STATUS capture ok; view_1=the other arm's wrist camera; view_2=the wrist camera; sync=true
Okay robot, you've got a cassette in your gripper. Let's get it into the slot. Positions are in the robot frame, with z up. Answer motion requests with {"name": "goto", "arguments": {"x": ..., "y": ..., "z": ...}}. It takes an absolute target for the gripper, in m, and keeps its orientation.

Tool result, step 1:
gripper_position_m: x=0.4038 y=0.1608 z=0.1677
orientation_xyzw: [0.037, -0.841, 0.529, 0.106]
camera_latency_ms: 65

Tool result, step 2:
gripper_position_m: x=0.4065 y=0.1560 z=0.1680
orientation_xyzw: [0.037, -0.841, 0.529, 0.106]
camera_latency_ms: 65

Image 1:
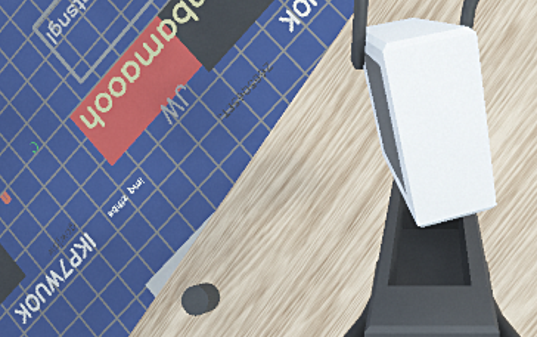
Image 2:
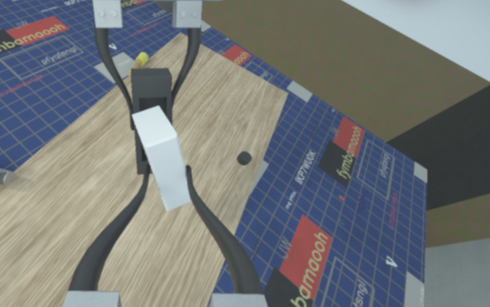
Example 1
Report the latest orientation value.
[0.037, -0.841, 0.529, 0.106]
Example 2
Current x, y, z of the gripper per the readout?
x=0.4065 y=0.1560 z=0.1680
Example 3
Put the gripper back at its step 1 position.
{"name": "goto", "arguments": {"x": 0.4038, "y": 0.1608, "z": 0.1677}}
